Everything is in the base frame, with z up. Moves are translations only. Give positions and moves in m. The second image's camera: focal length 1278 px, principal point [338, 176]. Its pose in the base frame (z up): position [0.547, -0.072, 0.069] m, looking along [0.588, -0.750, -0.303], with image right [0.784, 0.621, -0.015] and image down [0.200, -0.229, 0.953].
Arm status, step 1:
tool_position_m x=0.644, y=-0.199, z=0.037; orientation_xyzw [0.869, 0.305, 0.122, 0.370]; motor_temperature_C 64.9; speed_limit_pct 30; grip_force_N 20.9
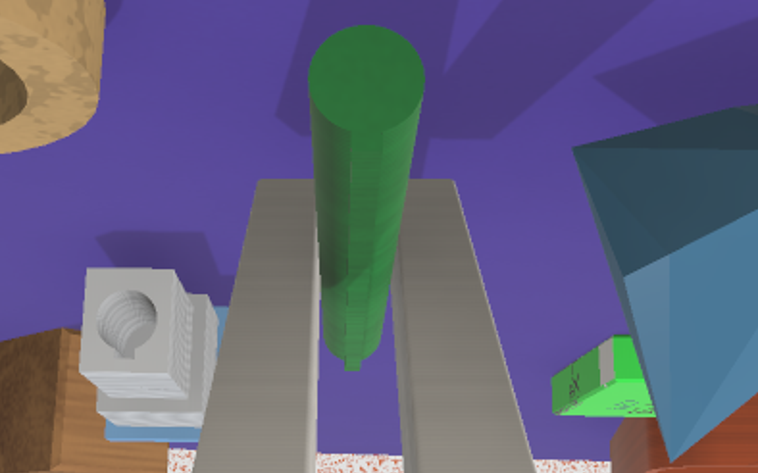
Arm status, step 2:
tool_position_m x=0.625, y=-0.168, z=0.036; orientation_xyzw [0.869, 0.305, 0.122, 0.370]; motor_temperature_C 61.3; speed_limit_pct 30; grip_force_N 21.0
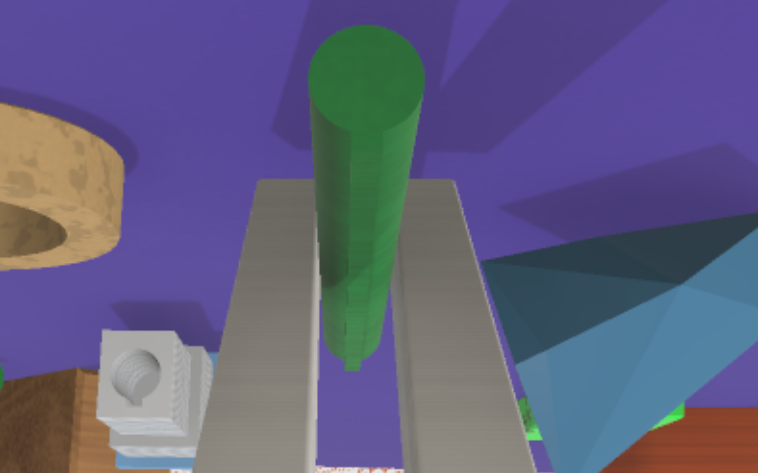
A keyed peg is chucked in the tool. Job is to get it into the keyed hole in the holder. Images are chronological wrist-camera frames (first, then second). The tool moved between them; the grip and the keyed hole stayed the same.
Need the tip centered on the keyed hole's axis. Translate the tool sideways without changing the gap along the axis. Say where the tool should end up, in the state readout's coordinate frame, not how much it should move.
x=0.599, y=-0.189, z=0.035
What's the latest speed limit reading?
30%
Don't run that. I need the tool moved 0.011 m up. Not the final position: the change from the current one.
x=0.000, y=0.000, z=0.011
